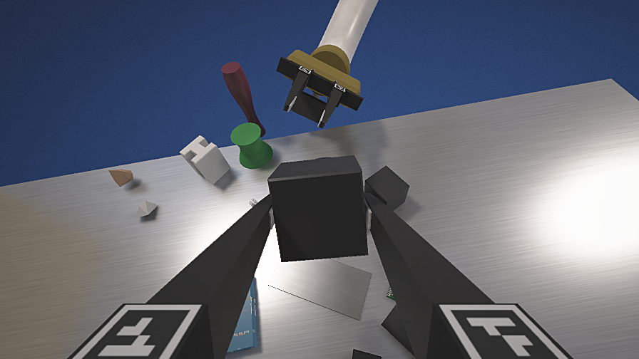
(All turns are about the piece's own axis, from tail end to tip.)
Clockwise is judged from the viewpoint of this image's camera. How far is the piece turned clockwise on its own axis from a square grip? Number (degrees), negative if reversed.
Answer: -6
